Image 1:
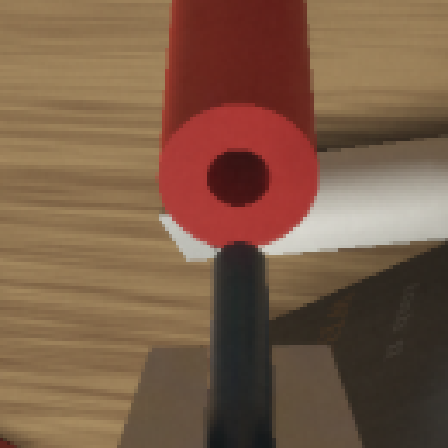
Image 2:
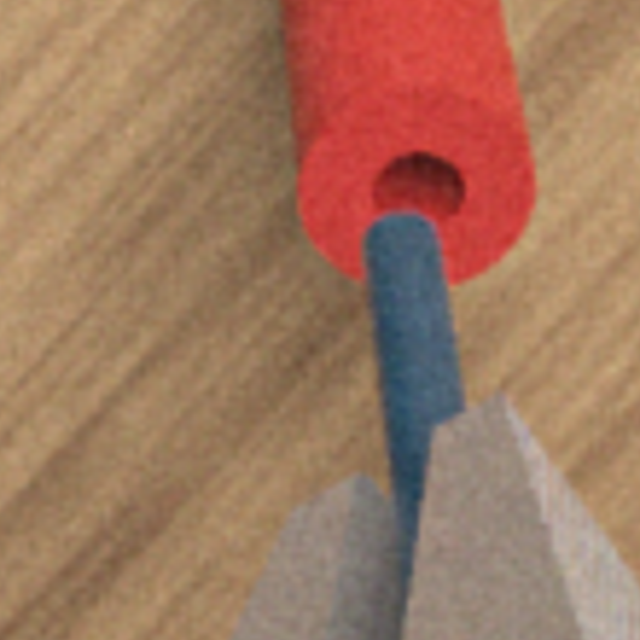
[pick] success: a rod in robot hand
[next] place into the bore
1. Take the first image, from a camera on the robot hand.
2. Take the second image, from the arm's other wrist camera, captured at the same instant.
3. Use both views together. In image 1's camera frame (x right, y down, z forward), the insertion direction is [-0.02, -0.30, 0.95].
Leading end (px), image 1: [239, 265]
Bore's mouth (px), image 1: [238, 178]
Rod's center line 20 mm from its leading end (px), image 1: [239, 416]
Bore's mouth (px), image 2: [418, 192]
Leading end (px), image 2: [400, 245]
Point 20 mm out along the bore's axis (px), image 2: [449, 398]
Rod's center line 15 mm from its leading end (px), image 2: [423, 409]
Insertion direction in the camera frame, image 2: [-0.09, -0.58, 0.81]
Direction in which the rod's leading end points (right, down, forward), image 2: [-0.09, -0.58, 0.81]
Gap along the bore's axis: 9.0 mm
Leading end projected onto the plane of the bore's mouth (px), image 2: [388, 157]
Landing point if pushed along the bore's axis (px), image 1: [239, 208]
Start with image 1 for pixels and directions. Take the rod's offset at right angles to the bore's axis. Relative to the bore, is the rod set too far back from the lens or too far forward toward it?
Too far back from the lens, 2.9 mm.
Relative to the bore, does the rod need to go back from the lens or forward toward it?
Forward toward the lens, 2.9 mm.
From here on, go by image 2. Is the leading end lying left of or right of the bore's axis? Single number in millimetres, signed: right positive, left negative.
-1.4
